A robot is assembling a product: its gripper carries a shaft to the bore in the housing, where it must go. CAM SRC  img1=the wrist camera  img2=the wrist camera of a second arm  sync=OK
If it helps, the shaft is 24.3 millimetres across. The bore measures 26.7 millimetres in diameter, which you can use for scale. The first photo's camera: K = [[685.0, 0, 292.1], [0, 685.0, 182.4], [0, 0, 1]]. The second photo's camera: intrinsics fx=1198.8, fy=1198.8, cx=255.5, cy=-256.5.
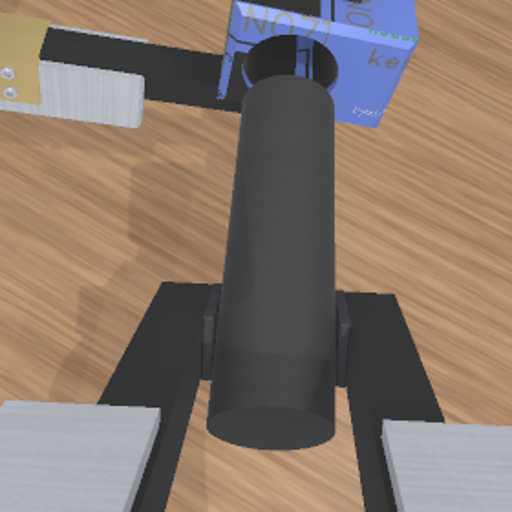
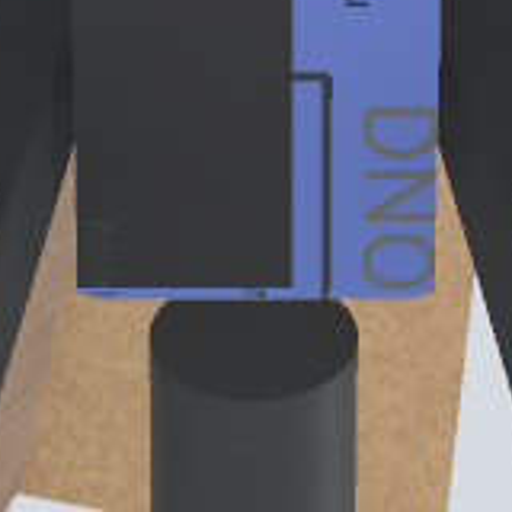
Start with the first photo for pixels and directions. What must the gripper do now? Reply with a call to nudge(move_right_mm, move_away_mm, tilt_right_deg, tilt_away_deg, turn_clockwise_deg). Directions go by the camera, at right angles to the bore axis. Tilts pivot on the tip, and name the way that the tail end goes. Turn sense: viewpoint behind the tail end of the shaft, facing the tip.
nudge(0.0, 0.0, 0, 0, 0)
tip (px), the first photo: [288, 109]
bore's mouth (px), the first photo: [290, 72]
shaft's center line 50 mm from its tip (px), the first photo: [279, 273]
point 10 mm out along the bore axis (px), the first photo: [288, 98]
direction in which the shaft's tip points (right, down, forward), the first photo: [0.04, -0.78, 0.62]
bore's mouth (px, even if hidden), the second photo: [253, 217]
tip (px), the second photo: [253, 331]
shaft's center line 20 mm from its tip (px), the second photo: [253, 487]
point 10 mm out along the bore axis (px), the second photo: [253, 298]
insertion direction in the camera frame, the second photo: [0.00, -0.99, -0.13]
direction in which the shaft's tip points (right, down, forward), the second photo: [0.00, -0.99, -0.13]
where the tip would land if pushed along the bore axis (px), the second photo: [253, 217]
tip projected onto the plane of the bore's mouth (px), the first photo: [290, 72]
